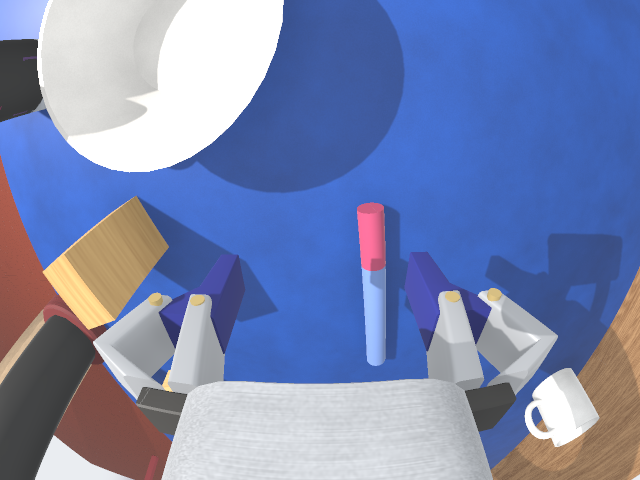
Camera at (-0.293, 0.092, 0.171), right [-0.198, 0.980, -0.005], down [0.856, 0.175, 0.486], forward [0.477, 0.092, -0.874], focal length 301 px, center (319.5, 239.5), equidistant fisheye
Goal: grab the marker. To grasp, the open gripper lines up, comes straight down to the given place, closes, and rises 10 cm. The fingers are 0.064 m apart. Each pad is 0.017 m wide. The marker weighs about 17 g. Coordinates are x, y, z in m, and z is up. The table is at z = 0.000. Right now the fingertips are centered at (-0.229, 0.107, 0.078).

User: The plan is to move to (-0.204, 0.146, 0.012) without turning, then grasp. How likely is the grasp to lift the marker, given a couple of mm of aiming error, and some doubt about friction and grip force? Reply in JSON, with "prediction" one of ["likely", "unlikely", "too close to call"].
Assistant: {"prediction": "too close to call"}

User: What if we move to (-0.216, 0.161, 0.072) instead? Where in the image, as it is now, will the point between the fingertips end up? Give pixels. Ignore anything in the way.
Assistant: (434, 306)

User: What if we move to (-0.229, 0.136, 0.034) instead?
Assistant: (378, 233)

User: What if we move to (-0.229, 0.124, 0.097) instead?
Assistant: (375, 313)

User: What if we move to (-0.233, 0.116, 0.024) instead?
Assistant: (342, 209)

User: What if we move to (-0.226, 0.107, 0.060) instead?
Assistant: (323, 253)

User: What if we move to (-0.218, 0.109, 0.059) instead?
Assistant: (324, 267)

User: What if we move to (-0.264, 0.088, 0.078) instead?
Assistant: (290, 174)

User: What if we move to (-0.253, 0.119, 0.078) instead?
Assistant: (374, 223)
